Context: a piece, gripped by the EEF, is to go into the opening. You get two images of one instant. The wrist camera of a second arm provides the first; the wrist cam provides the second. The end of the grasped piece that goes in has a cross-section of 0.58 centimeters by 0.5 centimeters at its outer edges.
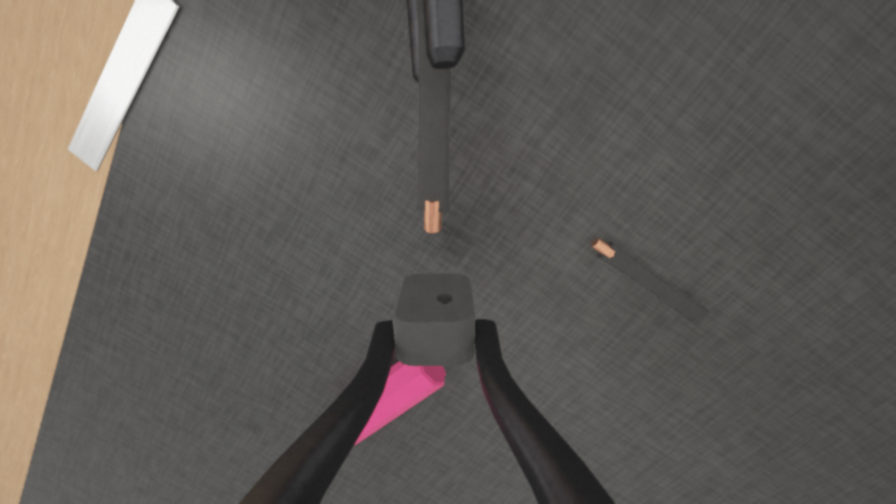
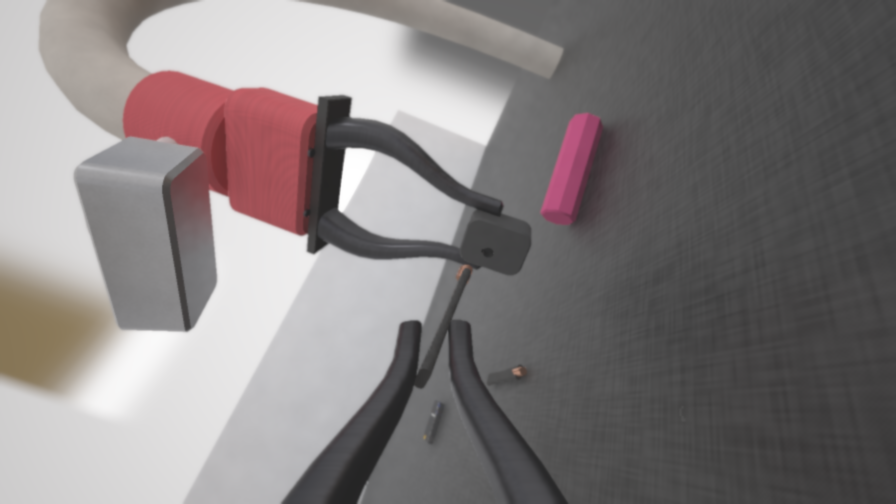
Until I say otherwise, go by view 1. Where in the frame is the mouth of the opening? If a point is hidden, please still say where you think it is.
(445, 298)
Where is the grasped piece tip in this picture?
(432, 229)
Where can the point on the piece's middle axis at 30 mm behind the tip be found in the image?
(434, 117)
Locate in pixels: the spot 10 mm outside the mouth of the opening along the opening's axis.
(444, 271)
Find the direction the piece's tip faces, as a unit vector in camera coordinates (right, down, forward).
[-0.03, 0.89, 0.45]
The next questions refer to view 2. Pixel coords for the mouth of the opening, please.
(488, 252)
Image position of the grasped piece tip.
(467, 269)
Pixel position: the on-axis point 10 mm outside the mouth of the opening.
(486, 261)
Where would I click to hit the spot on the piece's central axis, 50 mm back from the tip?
(434, 349)
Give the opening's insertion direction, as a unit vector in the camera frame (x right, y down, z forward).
[0.21, -0.44, 0.88]
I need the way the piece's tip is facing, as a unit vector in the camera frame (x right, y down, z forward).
[0.26, -0.47, 0.84]
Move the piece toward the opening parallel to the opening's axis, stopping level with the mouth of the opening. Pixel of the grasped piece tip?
(475, 243)
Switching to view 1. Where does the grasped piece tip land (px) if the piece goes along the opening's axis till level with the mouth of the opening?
(436, 310)
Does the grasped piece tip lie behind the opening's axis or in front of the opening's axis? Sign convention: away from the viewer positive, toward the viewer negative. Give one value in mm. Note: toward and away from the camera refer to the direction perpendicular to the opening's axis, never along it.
-7.3
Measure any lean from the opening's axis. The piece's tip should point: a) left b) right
b
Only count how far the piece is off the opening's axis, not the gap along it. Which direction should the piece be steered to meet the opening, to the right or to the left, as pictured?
It should be steered to the right.
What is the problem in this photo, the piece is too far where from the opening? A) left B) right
A
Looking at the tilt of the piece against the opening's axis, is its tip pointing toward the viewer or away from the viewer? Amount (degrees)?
away, 2 degrees
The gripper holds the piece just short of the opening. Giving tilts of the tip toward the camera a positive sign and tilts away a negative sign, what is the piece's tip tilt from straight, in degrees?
-2°
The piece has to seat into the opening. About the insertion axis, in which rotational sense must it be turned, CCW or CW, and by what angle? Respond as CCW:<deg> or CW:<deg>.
CCW:8
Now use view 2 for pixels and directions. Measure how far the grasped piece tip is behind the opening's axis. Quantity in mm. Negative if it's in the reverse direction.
-3.2
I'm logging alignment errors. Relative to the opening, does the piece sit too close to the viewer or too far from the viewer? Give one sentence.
It sits too close to the viewer.
